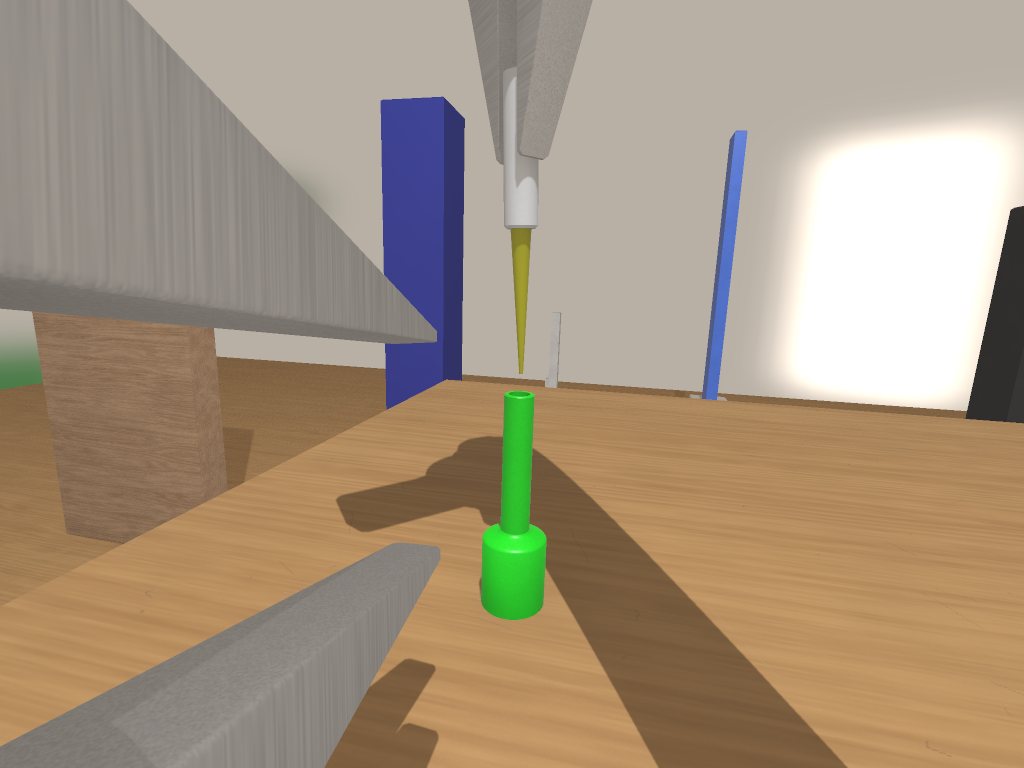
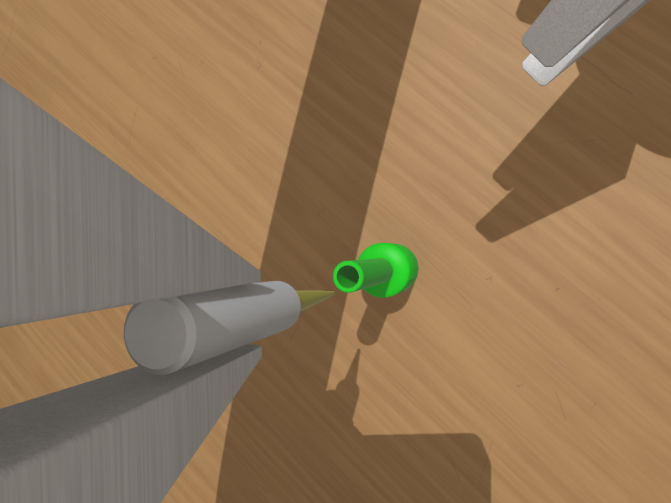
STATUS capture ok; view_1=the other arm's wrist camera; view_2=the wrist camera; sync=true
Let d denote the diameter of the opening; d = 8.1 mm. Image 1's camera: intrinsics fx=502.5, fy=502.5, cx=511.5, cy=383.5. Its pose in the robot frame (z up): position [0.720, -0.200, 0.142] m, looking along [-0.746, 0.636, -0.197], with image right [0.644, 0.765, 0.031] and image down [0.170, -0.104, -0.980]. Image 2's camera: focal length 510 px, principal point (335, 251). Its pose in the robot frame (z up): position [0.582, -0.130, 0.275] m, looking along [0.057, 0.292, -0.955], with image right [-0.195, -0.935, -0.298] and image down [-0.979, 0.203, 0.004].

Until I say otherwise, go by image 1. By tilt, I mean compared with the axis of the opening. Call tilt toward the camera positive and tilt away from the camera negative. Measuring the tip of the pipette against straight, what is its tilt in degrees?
-3°
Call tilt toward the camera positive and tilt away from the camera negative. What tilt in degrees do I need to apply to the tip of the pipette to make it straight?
+3°
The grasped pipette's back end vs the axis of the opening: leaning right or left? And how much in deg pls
Left, 2°
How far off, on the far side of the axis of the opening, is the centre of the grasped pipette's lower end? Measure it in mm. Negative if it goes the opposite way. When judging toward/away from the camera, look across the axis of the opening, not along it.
6.3
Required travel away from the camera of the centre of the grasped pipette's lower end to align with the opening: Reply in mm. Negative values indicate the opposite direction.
-6.3
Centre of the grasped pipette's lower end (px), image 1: (521, 373)
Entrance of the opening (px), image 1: (519, 393)
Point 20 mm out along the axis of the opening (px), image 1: (521, 340)
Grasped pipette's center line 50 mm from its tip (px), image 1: (521, 237)
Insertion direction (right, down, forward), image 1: [-0.03, 0.98, 0.20]
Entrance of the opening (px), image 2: (347, 276)
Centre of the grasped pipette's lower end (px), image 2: (332, 292)
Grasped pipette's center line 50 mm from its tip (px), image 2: (282, 304)
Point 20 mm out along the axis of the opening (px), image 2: (330, 279)
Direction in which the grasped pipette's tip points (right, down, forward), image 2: [0.25, 0.02, 0.97]
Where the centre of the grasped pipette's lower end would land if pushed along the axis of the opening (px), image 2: (338, 291)
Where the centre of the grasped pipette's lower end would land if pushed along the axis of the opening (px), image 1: (520, 390)
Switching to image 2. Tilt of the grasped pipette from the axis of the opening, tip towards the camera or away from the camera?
Away
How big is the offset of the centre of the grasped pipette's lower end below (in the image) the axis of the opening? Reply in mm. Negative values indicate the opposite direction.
4.3
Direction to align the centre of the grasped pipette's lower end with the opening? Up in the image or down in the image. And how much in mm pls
Up, 4.3 mm
